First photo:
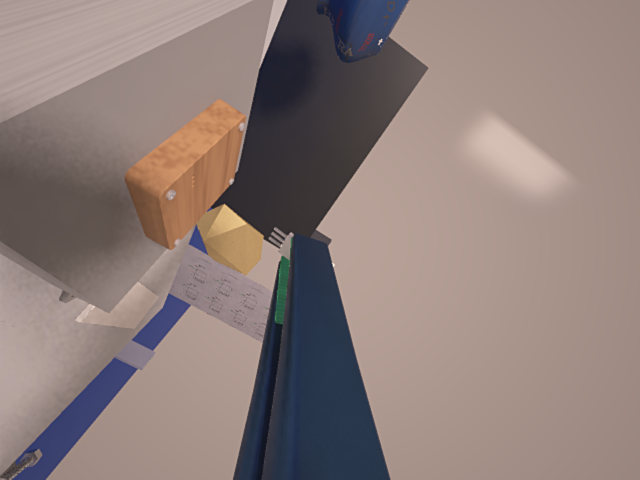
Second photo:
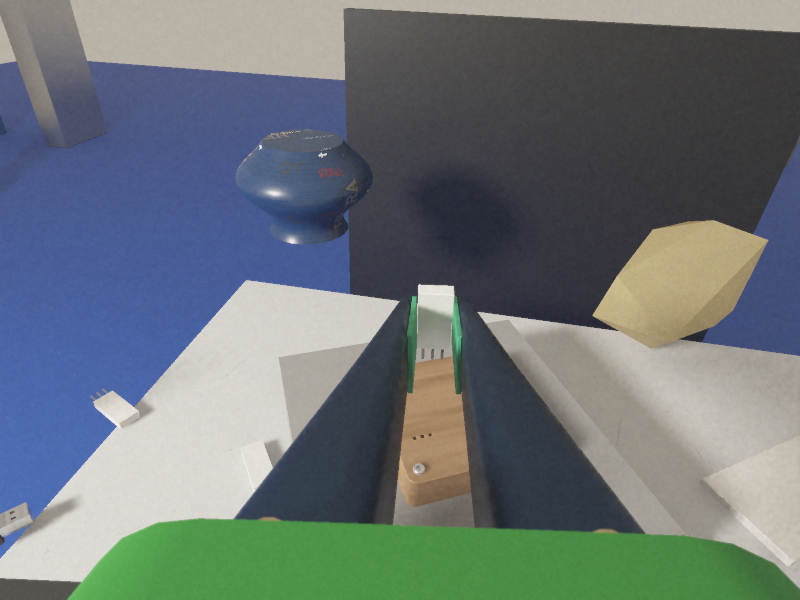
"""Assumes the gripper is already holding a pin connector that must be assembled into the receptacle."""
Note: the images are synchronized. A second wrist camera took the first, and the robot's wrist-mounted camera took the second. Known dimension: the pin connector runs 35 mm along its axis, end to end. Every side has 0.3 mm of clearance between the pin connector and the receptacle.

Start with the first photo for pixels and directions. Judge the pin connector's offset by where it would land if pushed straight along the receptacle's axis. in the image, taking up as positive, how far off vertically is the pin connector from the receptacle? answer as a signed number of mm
-1.9 mm

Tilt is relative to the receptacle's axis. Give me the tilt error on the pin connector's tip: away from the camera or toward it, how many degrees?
Away from the camera, 9°

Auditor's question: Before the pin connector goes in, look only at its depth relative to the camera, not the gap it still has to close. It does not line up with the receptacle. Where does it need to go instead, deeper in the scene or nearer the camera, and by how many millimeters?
Deeper in the scene, 1.1 mm

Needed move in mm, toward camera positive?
-1.1 mm

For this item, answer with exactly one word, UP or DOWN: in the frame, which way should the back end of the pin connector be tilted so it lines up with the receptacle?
UP
